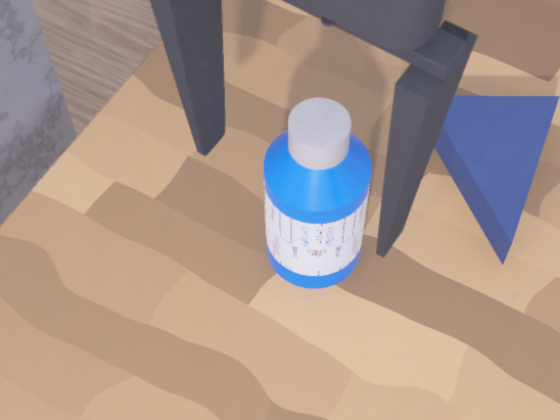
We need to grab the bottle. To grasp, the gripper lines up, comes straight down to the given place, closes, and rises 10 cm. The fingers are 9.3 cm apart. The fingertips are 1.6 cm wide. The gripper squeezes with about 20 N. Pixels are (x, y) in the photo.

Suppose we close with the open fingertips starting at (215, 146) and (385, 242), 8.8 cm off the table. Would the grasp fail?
Yes
